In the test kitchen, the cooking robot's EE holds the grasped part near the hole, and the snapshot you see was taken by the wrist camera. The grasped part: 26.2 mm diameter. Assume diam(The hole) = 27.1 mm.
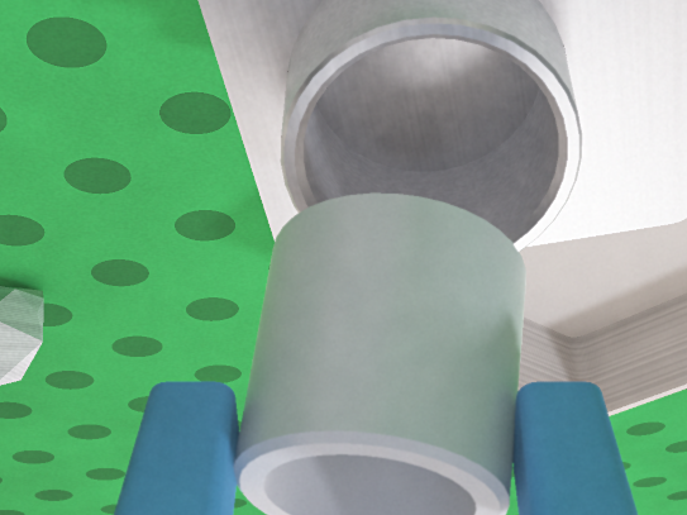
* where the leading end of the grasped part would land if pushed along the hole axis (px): x=397, y=210
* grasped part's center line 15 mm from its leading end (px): x=382, y=400
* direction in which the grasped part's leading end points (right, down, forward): [0.12, -0.90, 0.42]
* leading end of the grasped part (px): x=398, y=271
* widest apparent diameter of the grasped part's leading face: 255 px
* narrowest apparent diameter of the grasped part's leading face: 139 px
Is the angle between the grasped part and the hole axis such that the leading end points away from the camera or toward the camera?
toward
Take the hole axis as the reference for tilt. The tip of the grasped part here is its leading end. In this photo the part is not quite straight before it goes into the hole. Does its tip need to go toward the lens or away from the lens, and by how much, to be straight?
Away from the lens, 19°
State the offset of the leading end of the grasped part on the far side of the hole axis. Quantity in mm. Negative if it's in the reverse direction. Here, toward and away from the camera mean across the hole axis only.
6
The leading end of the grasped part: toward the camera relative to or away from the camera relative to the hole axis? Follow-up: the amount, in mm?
6 mm away
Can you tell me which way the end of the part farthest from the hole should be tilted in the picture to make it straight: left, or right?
Right
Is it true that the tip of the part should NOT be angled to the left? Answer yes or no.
no
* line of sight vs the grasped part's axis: 57 degrees
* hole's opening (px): x=431, y=161
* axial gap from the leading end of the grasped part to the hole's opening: 11 mm
